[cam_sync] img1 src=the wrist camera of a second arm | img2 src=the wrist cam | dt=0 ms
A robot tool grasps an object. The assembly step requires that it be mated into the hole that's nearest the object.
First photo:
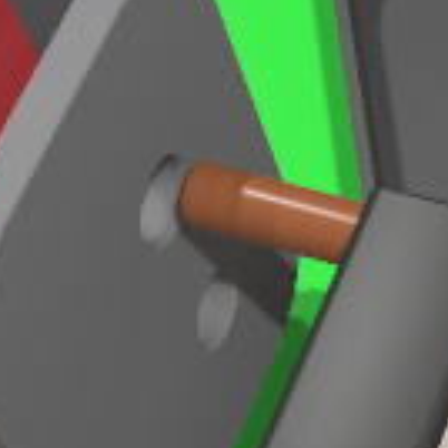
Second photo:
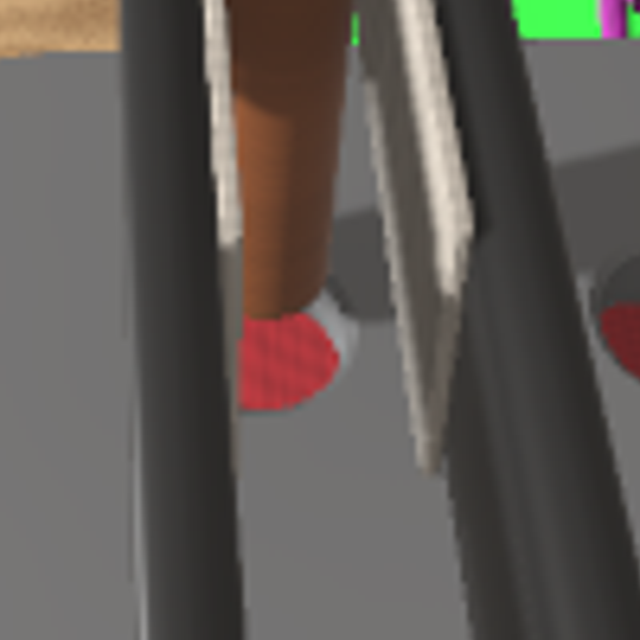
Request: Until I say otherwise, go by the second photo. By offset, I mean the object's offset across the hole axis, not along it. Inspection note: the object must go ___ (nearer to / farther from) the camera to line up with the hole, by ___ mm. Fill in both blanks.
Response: Nearer to, 3 mm
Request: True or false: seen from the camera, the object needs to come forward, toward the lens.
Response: True
